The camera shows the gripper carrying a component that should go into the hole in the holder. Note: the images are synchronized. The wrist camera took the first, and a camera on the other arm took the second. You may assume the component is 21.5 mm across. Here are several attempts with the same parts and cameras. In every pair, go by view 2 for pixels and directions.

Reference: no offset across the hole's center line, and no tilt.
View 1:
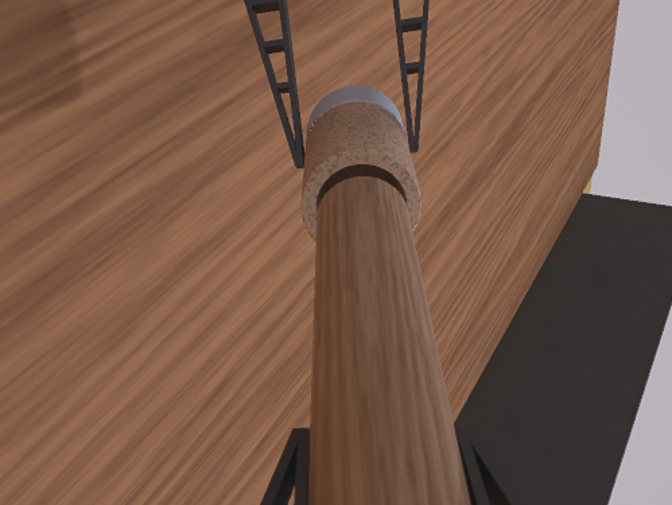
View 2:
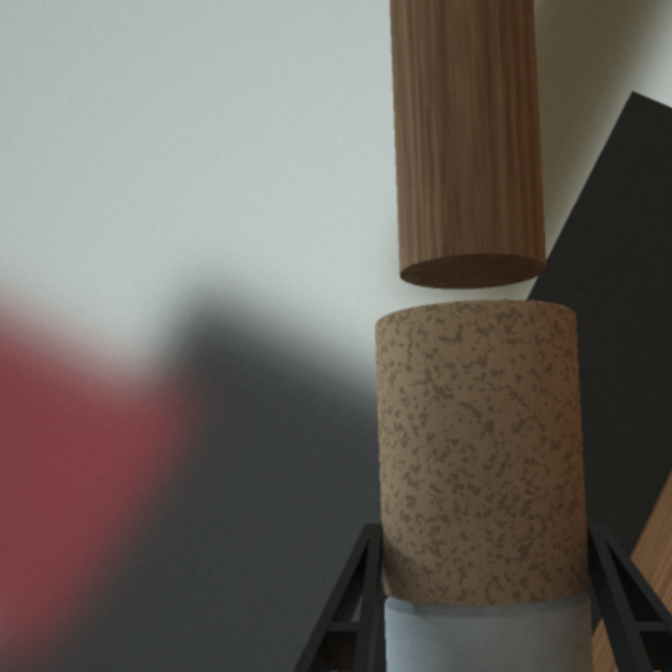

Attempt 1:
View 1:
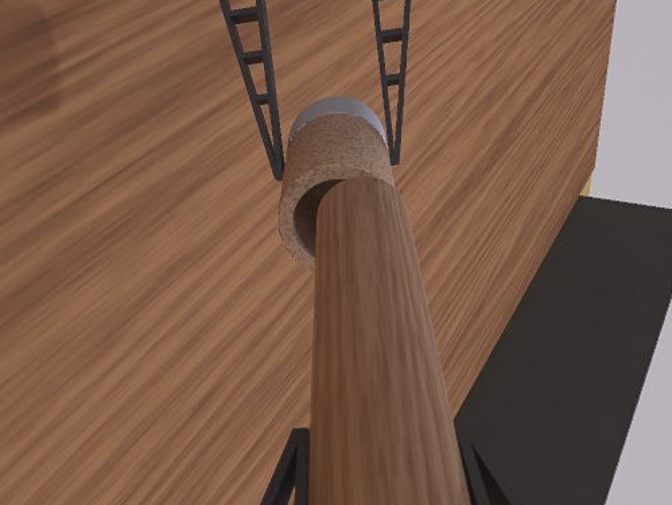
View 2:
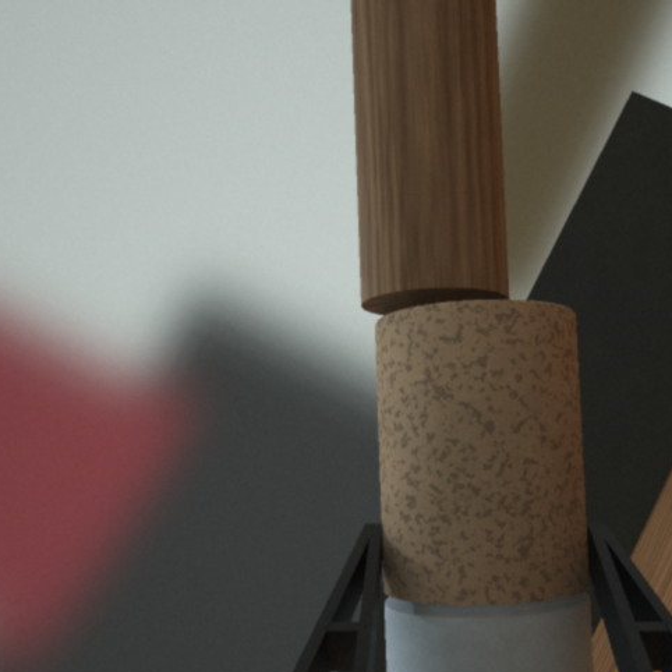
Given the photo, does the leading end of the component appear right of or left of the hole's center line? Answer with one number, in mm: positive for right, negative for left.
-5.7
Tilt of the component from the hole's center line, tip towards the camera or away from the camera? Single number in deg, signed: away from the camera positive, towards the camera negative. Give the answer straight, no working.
0.0
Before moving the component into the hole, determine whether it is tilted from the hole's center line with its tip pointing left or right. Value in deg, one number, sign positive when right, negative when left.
0.0
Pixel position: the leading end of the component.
(435, 304)
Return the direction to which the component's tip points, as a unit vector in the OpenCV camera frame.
[0.04, 1.00, -0.06]
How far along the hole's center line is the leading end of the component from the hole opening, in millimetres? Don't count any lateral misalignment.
2.3 mm

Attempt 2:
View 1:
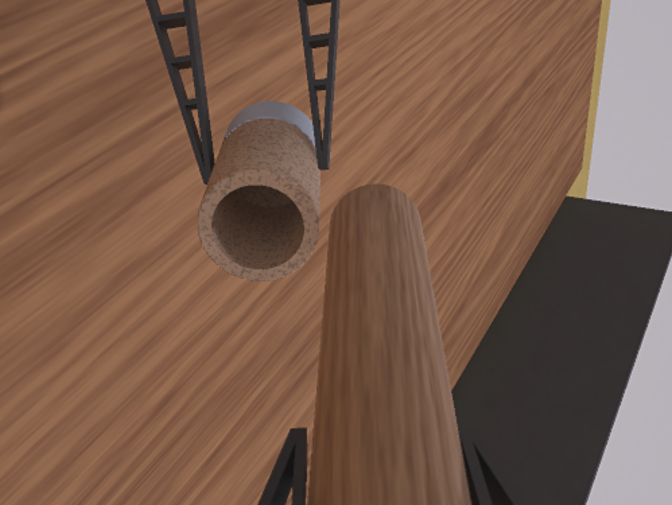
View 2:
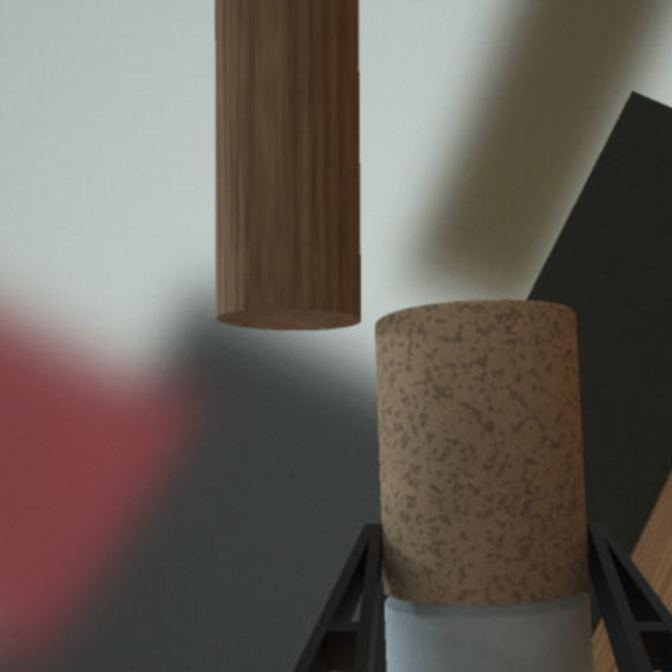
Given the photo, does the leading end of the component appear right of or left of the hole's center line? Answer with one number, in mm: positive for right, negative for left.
-27.4
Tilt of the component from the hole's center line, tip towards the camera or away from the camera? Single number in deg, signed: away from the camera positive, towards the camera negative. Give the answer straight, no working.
1.8
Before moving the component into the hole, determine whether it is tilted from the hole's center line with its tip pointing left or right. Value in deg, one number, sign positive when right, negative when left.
-1.6
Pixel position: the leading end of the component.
(289, 320)
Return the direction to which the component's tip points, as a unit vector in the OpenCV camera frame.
[0.01, 1.00, -0.03]
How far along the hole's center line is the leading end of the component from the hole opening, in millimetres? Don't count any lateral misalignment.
1.5 mm

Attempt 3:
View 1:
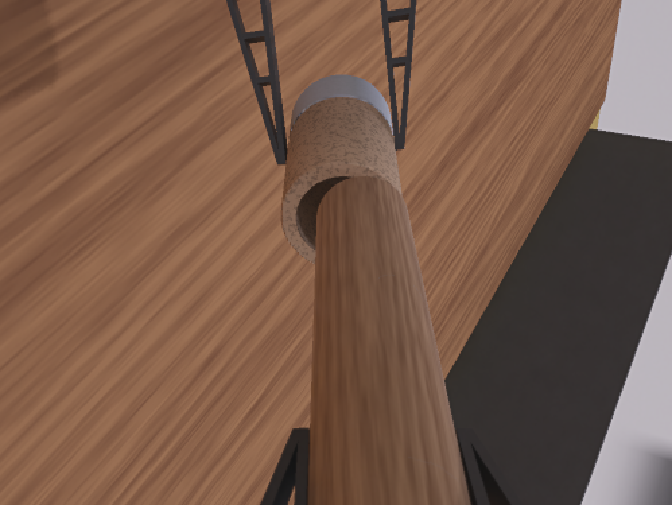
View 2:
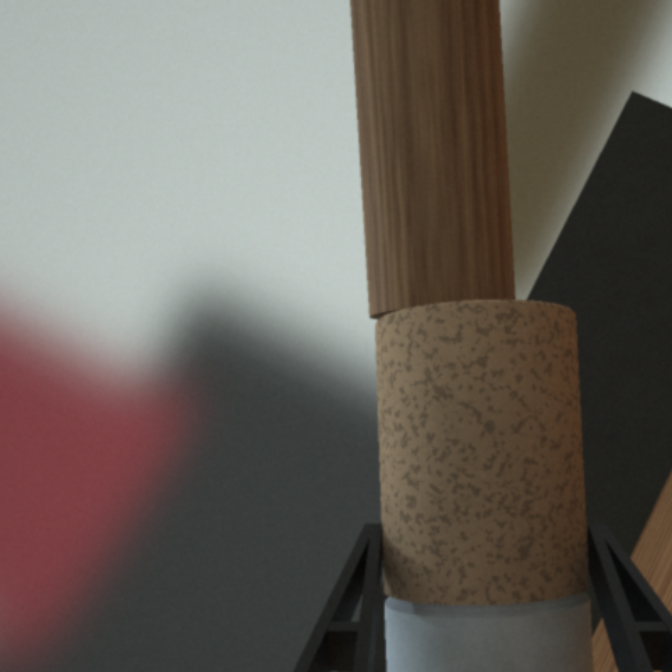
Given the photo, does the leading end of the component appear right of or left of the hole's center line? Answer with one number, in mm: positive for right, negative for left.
-4.7
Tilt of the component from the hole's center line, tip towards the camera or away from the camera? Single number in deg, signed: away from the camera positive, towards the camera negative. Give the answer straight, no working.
5.5
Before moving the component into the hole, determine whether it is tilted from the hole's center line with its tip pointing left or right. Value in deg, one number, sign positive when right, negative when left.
0.9
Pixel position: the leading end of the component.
(442, 313)
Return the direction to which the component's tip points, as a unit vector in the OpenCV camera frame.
[0.06, 1.00, 0.04]
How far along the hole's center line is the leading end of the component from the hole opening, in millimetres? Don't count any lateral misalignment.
1.2 mm

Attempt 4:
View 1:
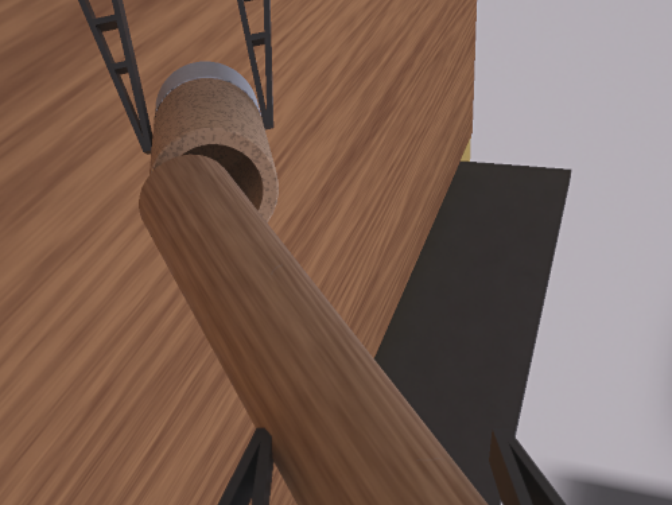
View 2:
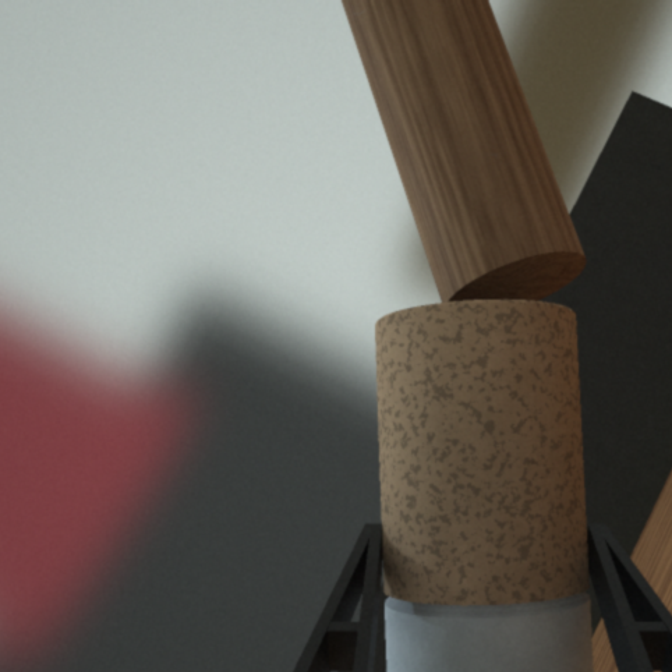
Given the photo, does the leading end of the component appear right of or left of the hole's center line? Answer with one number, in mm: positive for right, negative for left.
6.1
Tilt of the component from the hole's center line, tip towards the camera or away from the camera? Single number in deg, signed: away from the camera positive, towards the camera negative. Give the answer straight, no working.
-6.6
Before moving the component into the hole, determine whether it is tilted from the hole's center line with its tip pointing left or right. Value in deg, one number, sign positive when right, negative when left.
15.9
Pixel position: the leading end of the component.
(515, 287)
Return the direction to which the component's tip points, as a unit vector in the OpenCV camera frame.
[0.30, 0.94, -0.19]
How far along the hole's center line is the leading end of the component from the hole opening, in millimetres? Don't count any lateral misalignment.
4.3 mm
